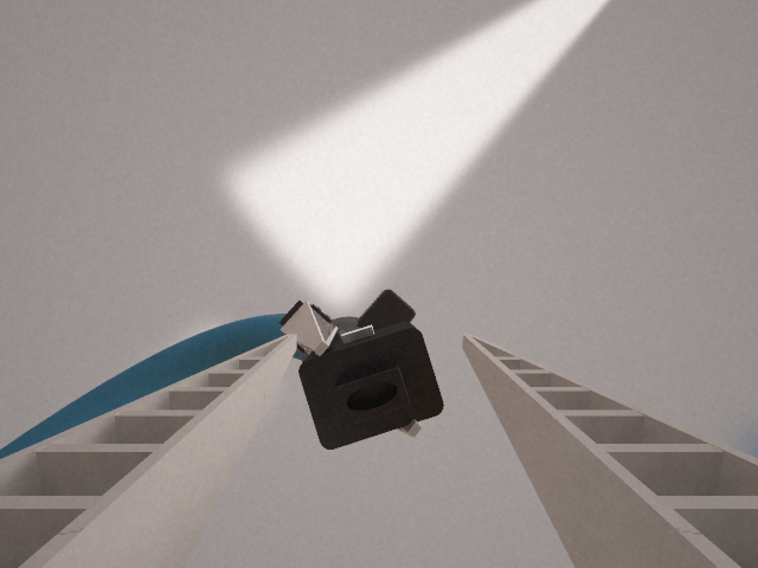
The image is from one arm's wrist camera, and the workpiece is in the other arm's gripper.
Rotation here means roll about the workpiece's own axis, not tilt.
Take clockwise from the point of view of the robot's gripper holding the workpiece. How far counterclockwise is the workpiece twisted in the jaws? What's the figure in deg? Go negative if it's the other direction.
31.4

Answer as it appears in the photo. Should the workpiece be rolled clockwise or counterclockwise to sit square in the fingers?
counterclockwise
